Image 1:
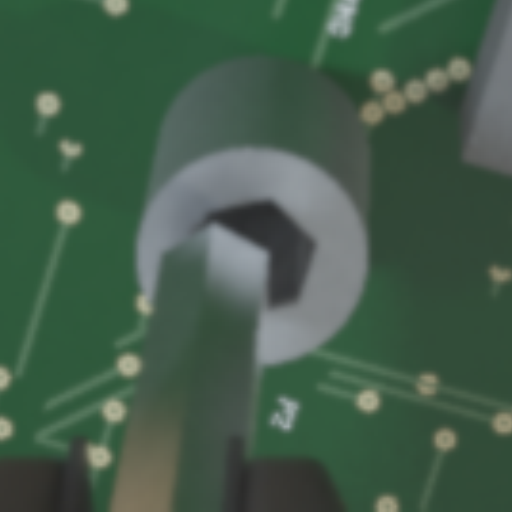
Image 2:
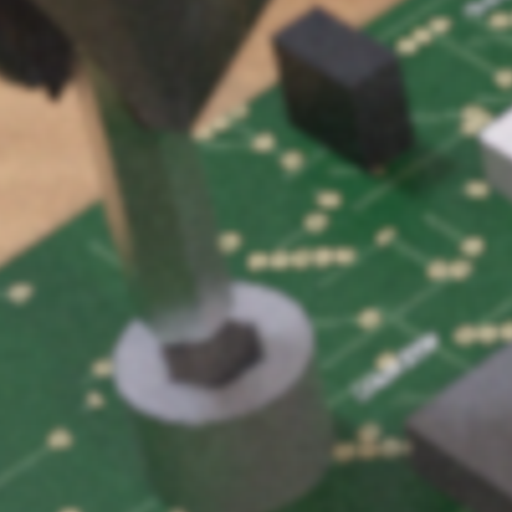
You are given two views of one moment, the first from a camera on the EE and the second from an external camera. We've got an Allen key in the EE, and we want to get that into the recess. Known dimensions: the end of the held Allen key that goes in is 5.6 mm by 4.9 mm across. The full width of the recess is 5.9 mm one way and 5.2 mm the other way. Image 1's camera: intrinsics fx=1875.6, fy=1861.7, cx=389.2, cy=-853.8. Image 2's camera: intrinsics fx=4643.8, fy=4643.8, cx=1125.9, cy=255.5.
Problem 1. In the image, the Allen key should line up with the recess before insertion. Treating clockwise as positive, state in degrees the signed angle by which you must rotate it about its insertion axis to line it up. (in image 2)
+17°
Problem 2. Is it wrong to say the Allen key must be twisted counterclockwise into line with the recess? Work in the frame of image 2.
Yes
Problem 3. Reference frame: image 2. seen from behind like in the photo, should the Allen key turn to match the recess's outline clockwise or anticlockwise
clockwise
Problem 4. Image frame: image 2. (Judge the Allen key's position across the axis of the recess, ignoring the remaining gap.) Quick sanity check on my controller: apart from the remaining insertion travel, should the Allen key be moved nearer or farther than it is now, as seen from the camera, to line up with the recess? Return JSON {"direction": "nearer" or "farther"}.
{"direction": "nearer"}
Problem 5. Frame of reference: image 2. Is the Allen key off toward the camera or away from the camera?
away from the camera
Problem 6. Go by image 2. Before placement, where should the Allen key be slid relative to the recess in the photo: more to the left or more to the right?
It should be slid more to the right.
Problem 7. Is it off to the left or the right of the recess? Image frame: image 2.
left
